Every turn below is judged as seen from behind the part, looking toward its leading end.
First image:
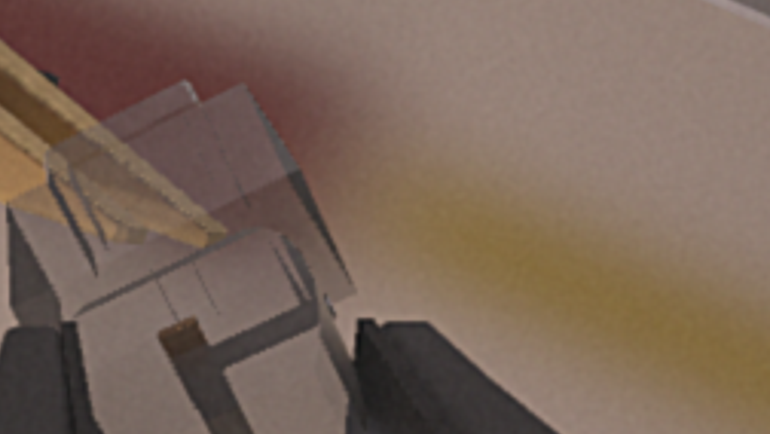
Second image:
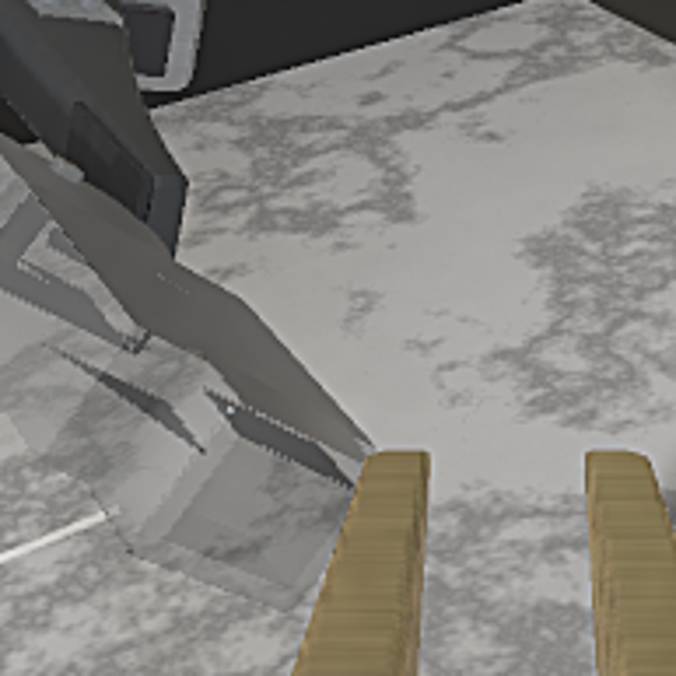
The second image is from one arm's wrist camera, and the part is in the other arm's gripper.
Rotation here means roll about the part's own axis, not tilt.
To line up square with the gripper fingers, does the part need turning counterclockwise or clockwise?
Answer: clockwise
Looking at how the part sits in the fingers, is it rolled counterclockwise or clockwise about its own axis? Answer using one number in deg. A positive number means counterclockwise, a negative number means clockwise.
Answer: 27
